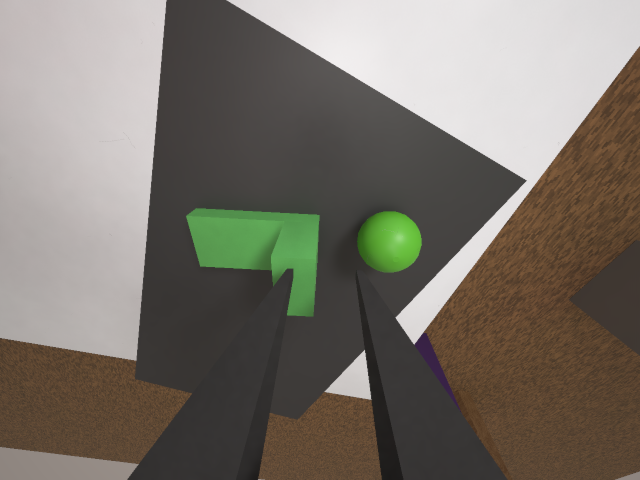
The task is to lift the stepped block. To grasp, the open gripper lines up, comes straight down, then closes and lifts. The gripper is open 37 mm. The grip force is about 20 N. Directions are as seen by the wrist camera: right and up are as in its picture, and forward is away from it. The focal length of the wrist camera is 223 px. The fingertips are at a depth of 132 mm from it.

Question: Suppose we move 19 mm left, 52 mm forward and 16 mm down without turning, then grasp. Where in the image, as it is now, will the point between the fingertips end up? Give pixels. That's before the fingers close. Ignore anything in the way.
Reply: [300, 282]

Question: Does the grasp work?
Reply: Yes

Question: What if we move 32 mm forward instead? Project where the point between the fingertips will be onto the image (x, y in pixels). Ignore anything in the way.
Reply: [323, 266]

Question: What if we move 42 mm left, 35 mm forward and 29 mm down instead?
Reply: [267, 305]

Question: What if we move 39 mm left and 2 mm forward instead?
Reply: [259, 272]

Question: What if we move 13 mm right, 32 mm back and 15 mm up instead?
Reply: [355, 249]

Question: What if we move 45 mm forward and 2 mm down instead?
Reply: [323, 266]

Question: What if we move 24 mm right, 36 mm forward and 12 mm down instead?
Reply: [354, 281]

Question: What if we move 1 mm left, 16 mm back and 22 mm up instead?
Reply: [322, 235]

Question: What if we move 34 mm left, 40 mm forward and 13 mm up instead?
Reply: [279, 247]
